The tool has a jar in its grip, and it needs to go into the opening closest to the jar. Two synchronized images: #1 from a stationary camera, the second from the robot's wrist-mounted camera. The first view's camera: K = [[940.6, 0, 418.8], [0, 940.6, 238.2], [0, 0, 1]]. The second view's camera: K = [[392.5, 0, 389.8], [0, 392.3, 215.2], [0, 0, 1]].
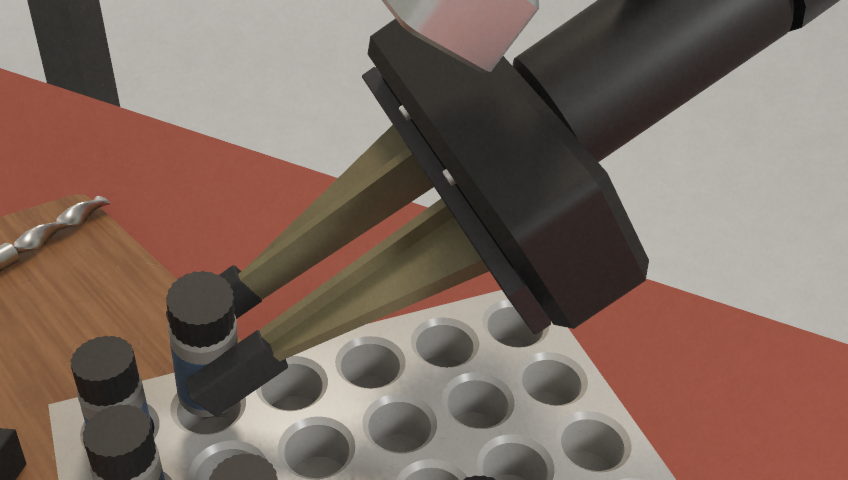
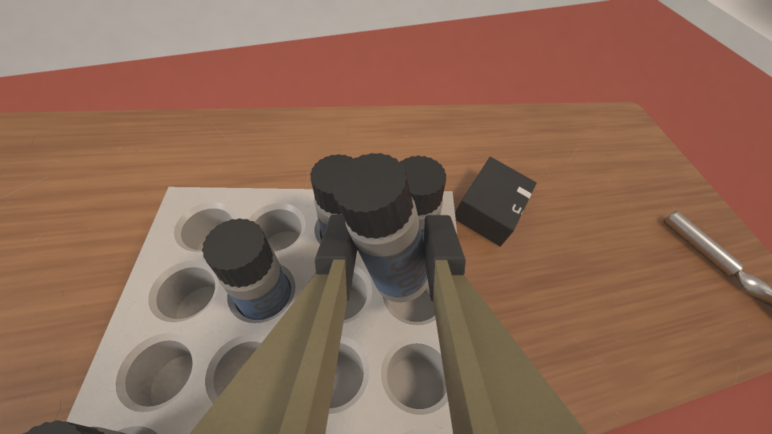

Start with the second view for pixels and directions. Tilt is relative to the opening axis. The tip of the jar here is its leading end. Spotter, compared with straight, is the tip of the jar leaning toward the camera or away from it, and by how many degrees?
Away from the camera, 2°
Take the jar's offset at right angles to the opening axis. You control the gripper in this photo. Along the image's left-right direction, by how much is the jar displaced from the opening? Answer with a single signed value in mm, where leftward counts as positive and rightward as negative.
+5 mm
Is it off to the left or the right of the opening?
left
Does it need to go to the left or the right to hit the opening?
right
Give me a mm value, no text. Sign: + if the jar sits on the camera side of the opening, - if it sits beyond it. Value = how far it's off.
1
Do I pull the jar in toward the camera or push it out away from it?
Push it out away from the camera, 1 mm.
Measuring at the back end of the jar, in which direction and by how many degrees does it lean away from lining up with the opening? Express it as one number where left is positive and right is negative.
+11°
